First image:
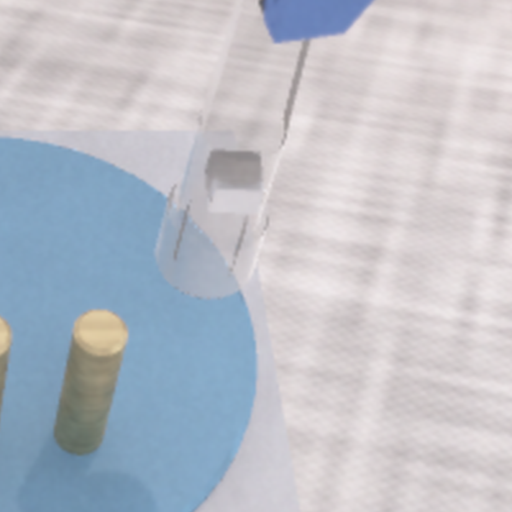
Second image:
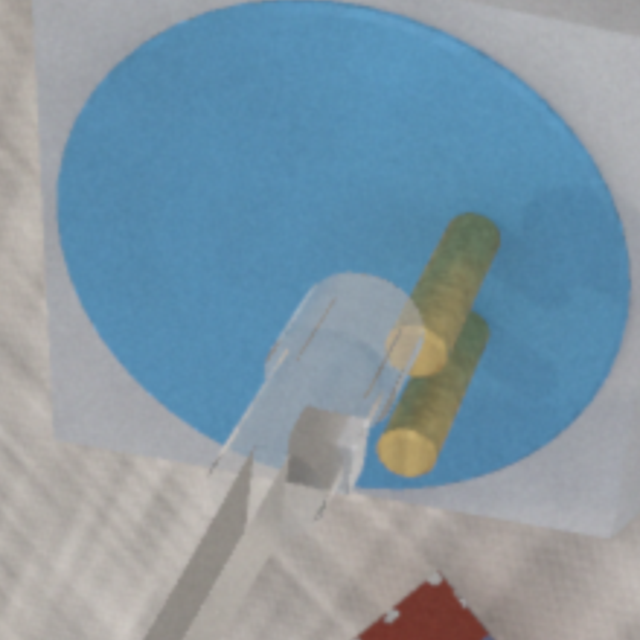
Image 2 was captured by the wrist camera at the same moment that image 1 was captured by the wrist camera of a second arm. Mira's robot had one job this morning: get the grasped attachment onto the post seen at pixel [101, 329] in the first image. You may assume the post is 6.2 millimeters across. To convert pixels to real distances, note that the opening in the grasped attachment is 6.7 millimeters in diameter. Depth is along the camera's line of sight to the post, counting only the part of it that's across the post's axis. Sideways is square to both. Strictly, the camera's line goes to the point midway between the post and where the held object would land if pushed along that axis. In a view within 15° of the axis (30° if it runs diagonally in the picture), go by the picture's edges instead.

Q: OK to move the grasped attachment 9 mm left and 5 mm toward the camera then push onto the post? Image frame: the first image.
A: Yes. It's already straight, so go ahead.
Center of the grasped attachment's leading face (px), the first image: [204, 258]
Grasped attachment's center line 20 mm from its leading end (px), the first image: [237, 145]
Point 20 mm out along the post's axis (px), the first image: [124, 224]
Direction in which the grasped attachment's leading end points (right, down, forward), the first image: [-0.15, 0.57, 0.81]
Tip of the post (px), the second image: [414, 354]
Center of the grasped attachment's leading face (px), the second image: [363, 322]
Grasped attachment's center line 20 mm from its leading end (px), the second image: [282, 465]
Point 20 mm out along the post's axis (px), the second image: [347, 487]
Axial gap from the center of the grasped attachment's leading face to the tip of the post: 10 mm
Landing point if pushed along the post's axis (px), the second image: [397, 263]
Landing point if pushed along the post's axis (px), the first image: [189, 310]
